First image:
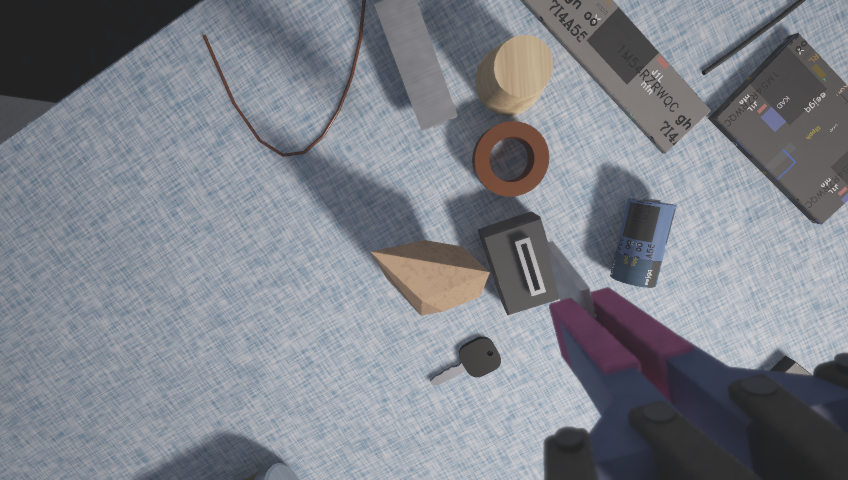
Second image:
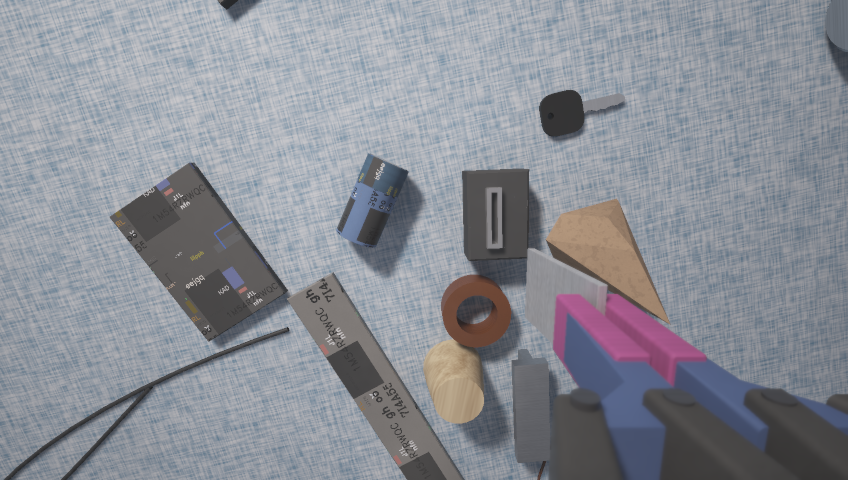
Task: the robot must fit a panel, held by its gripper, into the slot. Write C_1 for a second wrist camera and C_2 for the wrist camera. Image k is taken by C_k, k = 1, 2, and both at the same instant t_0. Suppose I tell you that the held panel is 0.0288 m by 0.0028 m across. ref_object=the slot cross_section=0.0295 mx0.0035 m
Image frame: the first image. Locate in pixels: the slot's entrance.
(530, 267)
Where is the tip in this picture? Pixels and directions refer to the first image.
(557, 274)
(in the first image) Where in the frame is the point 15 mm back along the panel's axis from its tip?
(565, 287)
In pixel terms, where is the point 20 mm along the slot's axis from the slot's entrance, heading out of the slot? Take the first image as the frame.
(539, 277)
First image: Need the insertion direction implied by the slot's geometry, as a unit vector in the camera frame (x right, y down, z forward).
[0.02, -0.20, 0.98]
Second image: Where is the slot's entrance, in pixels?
(494, 218)
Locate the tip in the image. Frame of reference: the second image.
(529, 283)
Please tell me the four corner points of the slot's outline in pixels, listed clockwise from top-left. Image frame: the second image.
(491, 192), (497, 192), (497, 244), (491, 244)
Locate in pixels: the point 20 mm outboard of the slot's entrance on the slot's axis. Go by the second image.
(502, 223)
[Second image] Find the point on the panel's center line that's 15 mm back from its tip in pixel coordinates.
(544, 294)
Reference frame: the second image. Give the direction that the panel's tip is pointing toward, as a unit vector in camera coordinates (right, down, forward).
[-0.12, -0.17, 0.98]
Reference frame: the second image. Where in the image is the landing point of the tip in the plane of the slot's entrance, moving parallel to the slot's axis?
(495, 247)
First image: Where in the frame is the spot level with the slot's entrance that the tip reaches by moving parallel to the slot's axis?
(521, 240)
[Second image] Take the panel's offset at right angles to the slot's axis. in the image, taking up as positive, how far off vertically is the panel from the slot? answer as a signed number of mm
-17.0 mm
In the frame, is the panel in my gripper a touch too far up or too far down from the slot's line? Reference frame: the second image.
down
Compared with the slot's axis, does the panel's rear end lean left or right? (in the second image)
right
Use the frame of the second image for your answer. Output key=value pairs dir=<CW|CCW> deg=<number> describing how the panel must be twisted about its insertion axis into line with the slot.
dir=CCW deg=2
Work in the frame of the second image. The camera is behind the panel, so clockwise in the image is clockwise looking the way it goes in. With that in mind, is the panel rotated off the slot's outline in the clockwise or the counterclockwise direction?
It's rotated off in the clockwise direction.
